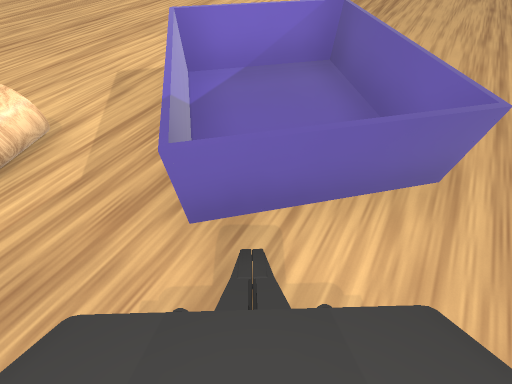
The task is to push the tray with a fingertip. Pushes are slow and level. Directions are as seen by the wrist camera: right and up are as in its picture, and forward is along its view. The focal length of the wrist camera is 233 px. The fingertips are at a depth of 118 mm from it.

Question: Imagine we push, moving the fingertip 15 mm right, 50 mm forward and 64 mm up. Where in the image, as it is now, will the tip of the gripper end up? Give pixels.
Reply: [273, 154]

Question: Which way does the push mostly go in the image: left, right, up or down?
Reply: up

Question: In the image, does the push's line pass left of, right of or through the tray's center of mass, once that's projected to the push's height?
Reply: Through it

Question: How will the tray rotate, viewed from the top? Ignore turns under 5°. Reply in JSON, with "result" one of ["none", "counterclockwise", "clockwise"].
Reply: {"result": "none"}
